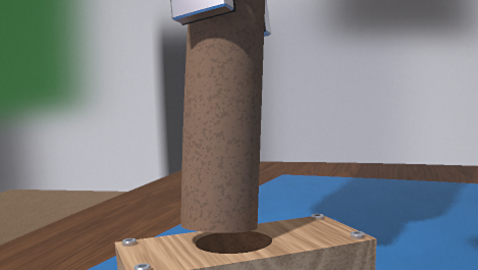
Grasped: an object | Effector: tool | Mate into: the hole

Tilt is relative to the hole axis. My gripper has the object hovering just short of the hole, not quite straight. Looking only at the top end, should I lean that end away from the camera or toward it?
Toward the camera.
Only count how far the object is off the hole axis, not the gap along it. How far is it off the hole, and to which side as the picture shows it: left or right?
5 mm to the left
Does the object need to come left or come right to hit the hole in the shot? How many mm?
Right, 5 mm
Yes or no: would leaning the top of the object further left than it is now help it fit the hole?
yes
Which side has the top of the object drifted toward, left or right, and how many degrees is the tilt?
Right, 4°
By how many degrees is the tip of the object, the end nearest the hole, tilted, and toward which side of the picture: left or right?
4° to the left
